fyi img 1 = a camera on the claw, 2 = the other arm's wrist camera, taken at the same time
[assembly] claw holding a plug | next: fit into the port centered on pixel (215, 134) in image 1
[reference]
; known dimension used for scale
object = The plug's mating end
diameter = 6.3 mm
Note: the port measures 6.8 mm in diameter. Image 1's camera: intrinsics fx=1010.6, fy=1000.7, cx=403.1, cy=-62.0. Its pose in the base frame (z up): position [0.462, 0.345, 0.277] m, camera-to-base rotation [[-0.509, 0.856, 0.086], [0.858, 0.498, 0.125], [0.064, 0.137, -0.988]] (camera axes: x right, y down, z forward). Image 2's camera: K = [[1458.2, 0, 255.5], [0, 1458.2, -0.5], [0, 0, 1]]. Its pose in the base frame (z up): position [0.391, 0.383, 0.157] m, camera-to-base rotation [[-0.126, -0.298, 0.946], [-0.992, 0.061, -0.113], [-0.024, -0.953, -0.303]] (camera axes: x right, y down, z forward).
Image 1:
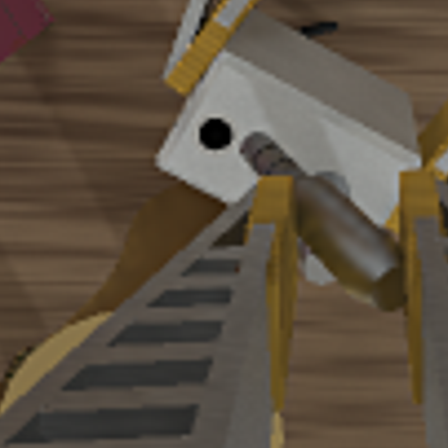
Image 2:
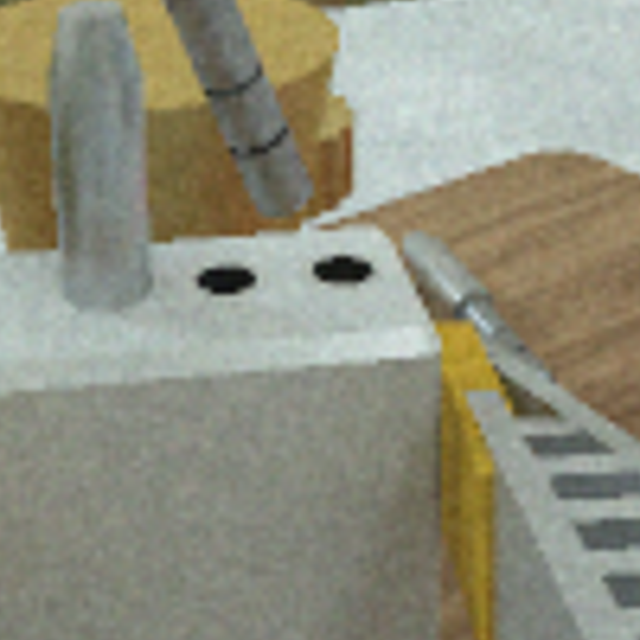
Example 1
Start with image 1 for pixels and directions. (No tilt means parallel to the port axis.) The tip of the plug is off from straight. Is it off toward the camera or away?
away
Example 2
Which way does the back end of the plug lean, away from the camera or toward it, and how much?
Toward the camera, 8 degrees.
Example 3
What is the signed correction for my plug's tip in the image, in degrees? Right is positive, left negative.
22°
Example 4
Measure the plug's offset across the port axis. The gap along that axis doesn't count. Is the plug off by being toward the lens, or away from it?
Toward the lens, 4 mm.
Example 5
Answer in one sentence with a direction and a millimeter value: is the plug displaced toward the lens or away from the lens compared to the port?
It is displaced 4 mm toward the lens.
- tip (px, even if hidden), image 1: (255, 146)
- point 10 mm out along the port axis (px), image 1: (208, 152)
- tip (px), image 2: (286, 202)
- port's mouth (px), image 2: (342, 270)
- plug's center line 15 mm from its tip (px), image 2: (237, 89)
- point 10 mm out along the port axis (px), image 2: (341, 186)
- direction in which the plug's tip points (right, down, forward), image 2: [0.33, 0.81, 0.49]
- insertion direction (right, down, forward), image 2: [0.02, 0.96, 0.28]
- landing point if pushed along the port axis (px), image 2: (288, 301)
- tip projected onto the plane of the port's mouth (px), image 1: (260, 126)
